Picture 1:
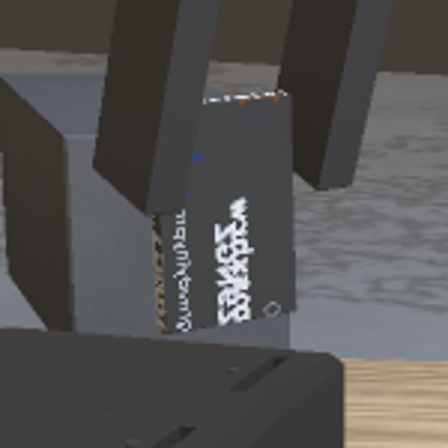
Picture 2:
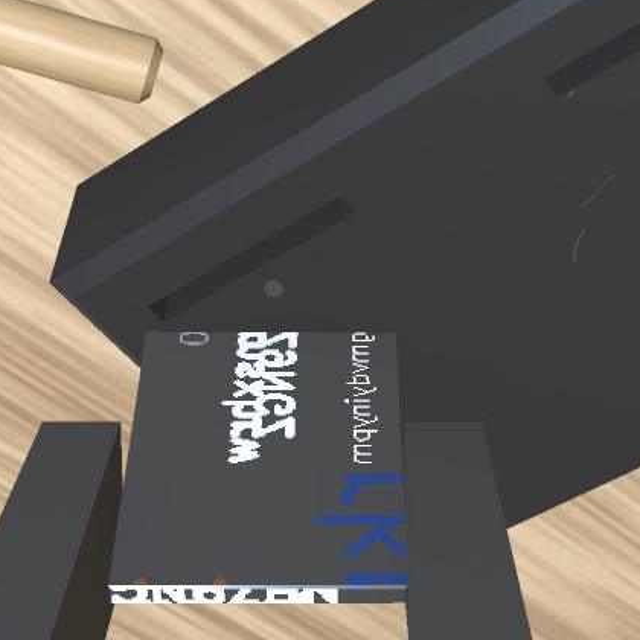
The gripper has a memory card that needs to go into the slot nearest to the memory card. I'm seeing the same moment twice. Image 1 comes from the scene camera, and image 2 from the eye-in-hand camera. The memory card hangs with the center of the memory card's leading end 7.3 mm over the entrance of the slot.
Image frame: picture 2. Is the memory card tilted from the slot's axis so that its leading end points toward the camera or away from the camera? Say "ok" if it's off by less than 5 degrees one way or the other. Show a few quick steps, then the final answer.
If it were straight, the memory card would be seen about 41° from end-on
It's seen about 40° from end-on
Its rear end leans 41 - 40 = 1° toward the camera, so its leading end points away from the camera
Final answer: ok

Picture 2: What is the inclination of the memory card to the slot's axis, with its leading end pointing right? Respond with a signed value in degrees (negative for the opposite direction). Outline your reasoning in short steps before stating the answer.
Leading end at [271, 339]
30 mm back along its center line: [259, 576]
If it were straight, that would be at [245, 581]
The difference has a component of 13.5 px right
At about 12.26 px/mm, that's 13.5 / 12.26 = 1.1 mm
Its rear end leans asin(1.1 / 30) = 2° that way, so its leading end points left
Final answer: -2

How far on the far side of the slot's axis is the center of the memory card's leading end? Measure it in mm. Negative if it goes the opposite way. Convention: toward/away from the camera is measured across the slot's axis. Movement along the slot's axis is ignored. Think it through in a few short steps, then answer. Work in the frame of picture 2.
Picture 2: leading end at [271, 339], slot at [249, 260]
Picture 1: leading end at [228, 322], slot at [259, 373]
Let g be the gap along the axis, d the offset away from picture 2's camera, and s the offset to the right in picture 2
s ≈ 3.1 mm
In picture 2 it looks 7.3 mm out along the axis: 0.62 g + 0.78 d - 0.01 s = 7.3
In picture 1 it looks 7.4 mm out along the axis: 0.98 g + 0.19 d - 0.11 s = 7.4
Solving: g = 7.2 mm, d = 3.7 mm
Final answer: 3.7

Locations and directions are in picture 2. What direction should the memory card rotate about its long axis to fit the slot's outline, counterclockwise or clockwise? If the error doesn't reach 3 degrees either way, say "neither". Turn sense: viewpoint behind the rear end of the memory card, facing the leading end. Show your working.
Across its leading end, its midline runs from [147, 338] to [395, 339]
Matched to the slot, that would run from [176, 394] to [372, 281]
So it's rolled about 37° clockwise
Final answer: counterclockwise

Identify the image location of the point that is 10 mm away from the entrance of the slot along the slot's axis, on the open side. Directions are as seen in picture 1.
[258, 306]

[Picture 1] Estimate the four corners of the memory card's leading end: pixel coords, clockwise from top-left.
[157, 332], [288, 309], [296, 311], [166, 335]

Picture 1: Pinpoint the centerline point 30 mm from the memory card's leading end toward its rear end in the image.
[220, 114]

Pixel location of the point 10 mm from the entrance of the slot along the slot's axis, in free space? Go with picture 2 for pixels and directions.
[240, 326]

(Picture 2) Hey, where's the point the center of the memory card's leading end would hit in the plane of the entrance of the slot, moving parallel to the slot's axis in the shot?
[276, 291]

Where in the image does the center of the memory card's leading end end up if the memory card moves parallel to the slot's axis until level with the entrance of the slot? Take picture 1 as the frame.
[229, 370]

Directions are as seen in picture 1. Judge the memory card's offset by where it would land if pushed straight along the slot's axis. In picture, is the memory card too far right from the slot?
No

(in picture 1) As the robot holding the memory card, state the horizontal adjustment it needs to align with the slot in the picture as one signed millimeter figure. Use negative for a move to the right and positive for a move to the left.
-4.5 mm

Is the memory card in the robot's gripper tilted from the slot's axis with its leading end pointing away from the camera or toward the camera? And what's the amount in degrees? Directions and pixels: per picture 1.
away, 2 degrees
